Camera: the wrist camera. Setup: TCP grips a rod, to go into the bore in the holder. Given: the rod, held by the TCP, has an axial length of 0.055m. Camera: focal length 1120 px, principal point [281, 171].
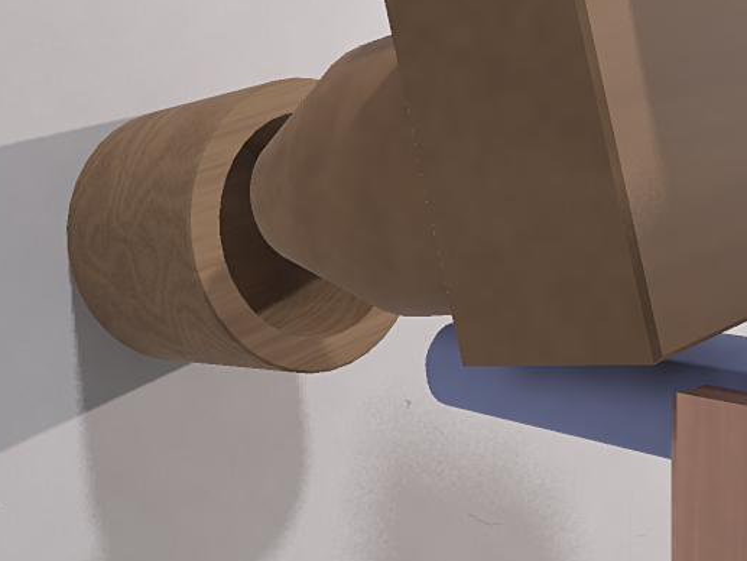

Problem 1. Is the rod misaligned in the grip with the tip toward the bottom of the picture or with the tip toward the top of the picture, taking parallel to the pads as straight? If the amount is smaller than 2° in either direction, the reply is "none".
Down

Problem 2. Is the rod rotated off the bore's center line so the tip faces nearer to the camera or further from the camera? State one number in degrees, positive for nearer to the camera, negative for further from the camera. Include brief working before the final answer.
If it were straight, the rod would be seen about 37° from end-on
It's seen about 39° from end-on
Its rear end leans 39 - 37 = 2° further from the camera, so its tip points nearer to the camera
=> 2

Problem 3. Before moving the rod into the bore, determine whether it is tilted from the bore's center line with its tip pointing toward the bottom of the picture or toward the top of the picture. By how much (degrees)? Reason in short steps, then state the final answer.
Tip at [303, 197]
50 mm back along its center line: [675, 123]
If it were straight, that would be at [667, 157]
The difference has a component of 33.8 px toward the top of the picture
At about 12.0 px/mm, that's 33.8 / 12.0 = 2.8 mm
Its rear end leans asin(2.8 / 50) = 3° that way, so its tip points toward the bottom of the picture
=> Down, 3°

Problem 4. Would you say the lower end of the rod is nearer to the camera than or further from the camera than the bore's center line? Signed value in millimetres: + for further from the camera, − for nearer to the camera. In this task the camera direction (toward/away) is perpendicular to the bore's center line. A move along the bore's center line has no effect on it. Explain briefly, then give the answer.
Tip at [303, 197], bore at [314, 223]
Gap along the axis ≈ 13.3 mm
Pushed straight in, it lands at [240, 204]
Its miss has a component of 71.9 px nearer to the camera
Scale that way ≈ 6.15 px/mm
Offset = 71.9 / 6.15 = 11.7 mm
=> -11.7
